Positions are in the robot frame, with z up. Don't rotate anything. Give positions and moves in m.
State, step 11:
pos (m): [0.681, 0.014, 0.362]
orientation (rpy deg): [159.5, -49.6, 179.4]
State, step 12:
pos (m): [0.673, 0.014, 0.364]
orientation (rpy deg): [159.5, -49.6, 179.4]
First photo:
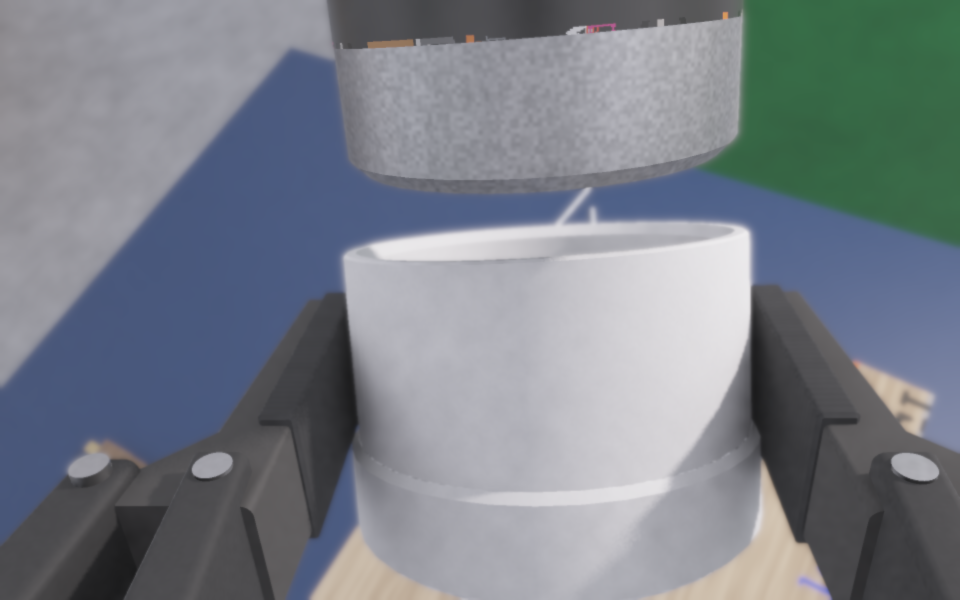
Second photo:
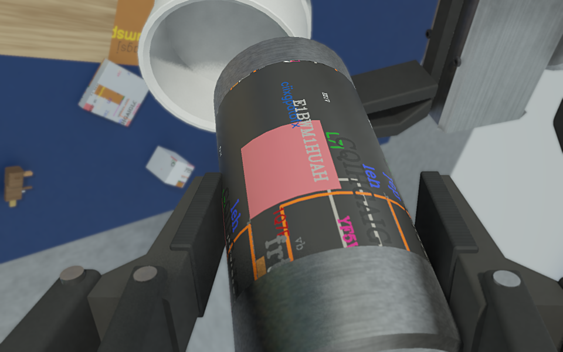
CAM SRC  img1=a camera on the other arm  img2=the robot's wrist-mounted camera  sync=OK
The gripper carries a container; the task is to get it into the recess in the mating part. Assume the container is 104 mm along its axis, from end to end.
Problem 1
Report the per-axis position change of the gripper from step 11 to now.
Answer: [-0.008, 0.000, 0.002]
